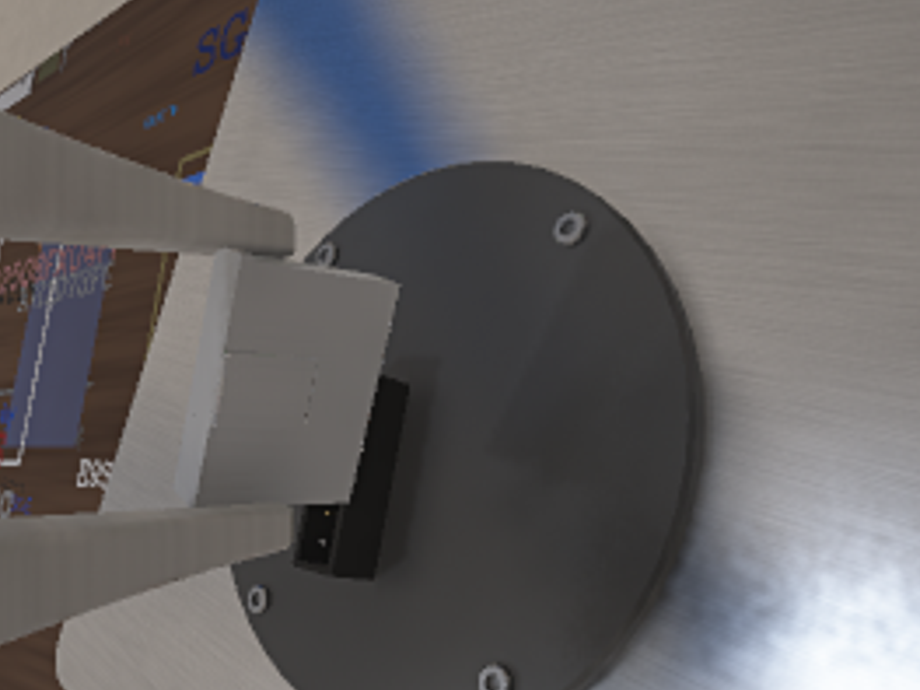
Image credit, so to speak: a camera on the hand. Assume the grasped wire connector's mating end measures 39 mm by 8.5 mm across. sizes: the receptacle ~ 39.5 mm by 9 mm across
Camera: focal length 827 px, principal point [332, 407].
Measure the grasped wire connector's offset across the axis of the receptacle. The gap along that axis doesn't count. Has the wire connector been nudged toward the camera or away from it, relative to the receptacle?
Toward it

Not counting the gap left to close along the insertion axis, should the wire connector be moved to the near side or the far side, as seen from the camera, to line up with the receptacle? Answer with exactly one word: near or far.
far

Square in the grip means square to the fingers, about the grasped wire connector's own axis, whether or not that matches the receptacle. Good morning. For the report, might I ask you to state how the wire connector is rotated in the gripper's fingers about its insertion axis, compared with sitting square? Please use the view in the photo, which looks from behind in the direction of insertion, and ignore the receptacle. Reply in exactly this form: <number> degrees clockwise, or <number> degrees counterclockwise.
17 degrees clockwise

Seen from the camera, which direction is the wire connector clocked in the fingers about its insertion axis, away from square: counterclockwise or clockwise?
clockwise

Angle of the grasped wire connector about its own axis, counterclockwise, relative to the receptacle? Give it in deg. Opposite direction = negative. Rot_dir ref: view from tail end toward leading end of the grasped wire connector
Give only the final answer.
-17

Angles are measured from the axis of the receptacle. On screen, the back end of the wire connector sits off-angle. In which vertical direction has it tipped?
Down

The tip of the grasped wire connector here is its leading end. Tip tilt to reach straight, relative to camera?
9° away from the camera.

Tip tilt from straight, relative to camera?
9° toward the camera.

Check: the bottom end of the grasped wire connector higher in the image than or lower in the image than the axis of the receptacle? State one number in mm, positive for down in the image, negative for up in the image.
-15.9

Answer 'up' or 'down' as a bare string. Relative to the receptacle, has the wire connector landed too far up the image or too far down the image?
up

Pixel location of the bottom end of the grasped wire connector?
[361, 390]

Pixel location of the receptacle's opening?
[330, 468]

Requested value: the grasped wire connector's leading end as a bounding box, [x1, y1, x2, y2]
[325, 274, 401, 503]

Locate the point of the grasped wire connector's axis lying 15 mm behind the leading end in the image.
[287, 384]

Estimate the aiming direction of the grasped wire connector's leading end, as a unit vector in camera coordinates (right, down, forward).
[0.83, 0.05, 0.55]

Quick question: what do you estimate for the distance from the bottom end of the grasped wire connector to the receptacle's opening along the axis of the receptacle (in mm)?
17.8

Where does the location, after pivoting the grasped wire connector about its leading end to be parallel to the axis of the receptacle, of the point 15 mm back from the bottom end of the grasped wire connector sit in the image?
[298, 369]

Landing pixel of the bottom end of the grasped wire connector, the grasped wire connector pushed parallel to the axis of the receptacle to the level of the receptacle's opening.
[425, 411]
